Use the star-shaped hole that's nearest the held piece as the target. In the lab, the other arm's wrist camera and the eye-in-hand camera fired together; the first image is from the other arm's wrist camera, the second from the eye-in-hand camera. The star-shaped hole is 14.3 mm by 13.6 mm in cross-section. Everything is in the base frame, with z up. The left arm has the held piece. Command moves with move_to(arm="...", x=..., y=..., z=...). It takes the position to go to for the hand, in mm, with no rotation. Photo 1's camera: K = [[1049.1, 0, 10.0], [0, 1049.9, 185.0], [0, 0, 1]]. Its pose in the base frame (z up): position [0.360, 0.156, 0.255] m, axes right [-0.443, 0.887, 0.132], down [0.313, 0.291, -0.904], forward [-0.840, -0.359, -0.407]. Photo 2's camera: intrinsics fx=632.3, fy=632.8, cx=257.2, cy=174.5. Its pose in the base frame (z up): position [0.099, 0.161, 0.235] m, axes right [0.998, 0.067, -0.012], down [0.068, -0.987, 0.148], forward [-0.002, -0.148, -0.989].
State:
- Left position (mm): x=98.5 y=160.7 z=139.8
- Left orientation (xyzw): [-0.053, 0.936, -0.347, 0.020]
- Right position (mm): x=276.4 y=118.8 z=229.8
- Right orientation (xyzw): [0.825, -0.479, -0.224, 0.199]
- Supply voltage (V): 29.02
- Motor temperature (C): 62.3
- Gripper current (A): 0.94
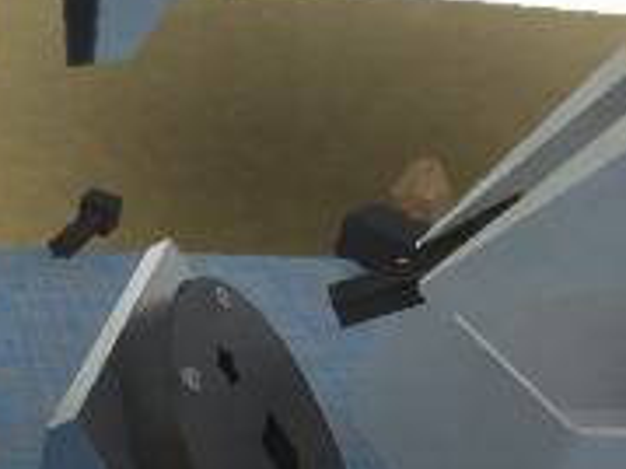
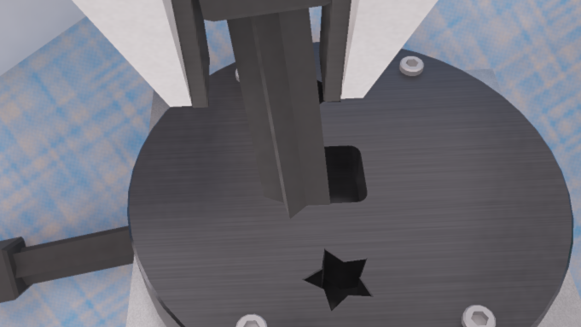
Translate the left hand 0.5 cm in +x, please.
move_to(arm="left", x=103.5, y=160.7, z=139.8)
